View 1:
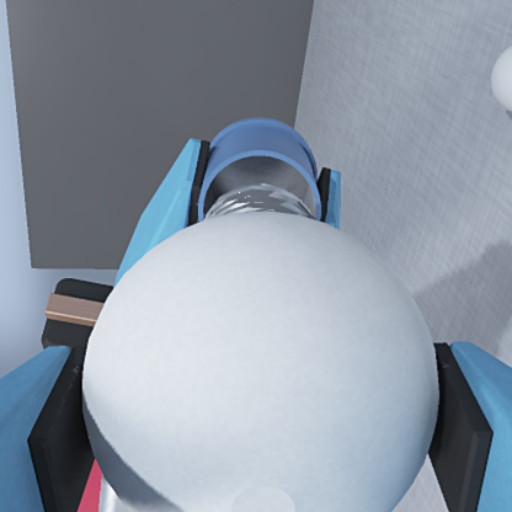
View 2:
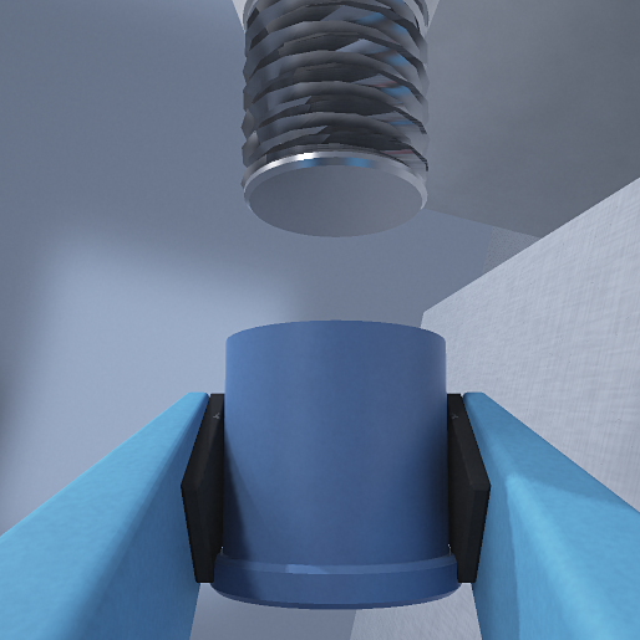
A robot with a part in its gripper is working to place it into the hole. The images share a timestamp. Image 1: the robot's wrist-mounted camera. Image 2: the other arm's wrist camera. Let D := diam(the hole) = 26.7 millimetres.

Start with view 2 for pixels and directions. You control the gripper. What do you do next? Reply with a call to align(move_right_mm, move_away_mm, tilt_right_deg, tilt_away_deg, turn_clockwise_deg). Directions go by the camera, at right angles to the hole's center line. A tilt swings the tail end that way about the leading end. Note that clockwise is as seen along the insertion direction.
align(0.0, 0.0, 0, 0, 0)
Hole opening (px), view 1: (259, 212)
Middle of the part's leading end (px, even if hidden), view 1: (260, 242)
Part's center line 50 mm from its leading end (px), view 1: (261, 367)
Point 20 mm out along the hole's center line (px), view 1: (260, 243)
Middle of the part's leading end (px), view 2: (335, 205)
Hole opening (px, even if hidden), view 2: (335, 345)
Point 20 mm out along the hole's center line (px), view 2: (335, 202)
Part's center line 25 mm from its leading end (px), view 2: (335, 34)
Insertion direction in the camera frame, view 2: [0.00, 1.00, -0.09]
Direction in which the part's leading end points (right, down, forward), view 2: [0.00, 1.00, -0.09]
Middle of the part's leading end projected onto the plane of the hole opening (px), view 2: (335, 345)
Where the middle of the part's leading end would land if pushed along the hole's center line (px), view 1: (259, 212)
